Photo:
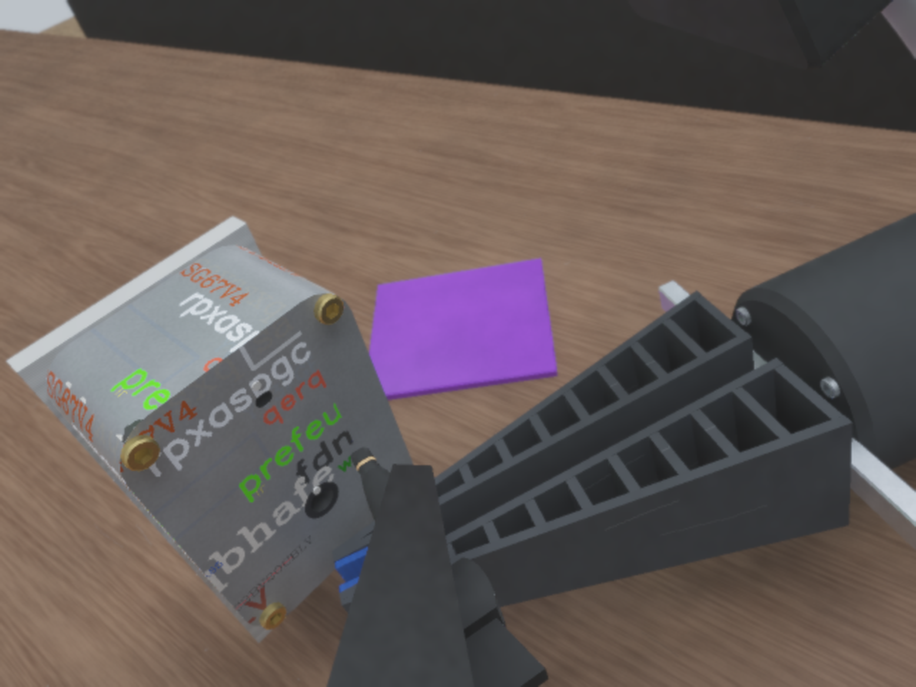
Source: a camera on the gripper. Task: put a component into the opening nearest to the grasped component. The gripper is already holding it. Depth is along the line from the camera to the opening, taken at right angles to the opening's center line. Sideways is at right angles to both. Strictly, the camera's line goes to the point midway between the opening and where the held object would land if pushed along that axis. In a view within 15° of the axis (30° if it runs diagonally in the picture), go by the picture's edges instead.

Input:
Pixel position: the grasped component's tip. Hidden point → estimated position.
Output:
[359, 453]
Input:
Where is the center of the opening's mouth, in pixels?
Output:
[263, 399]
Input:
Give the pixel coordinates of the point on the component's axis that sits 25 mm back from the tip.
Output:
[418, 544]
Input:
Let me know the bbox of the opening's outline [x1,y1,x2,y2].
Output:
[255, 390, 272, 407]
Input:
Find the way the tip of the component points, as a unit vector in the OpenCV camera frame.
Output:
[-0.49, -0.52, 0.70]
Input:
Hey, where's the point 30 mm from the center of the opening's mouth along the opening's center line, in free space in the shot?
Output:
[350, 462]
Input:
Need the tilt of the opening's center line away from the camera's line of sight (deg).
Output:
42.2
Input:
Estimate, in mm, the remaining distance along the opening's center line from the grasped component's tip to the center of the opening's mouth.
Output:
29.7 mm
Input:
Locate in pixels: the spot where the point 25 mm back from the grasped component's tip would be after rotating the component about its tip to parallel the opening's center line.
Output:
[450, 519]
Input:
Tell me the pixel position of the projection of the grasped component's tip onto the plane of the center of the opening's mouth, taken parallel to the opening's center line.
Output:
[274, 392]
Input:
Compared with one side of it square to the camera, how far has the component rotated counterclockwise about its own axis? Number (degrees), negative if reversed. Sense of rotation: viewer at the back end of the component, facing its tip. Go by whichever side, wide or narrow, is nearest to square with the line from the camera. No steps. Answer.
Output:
-3.9
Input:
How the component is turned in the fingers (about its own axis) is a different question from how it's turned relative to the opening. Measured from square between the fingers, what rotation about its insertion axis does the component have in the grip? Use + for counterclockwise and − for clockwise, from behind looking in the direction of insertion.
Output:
24.2°
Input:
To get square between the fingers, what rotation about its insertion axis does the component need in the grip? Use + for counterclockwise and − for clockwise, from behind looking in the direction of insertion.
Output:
-24.2°
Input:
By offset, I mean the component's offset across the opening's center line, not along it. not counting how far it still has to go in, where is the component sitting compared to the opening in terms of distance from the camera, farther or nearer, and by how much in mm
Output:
farther, 1.2 mm
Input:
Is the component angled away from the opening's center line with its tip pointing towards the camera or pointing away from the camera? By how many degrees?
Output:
5.5° away
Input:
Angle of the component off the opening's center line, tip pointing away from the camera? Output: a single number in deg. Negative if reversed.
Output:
+5.5
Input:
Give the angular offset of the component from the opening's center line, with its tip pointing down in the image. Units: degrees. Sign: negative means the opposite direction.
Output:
-15.5
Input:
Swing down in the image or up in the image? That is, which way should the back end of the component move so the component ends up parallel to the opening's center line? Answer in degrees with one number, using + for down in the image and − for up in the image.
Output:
-15.5
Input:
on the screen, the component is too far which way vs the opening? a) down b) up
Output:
b
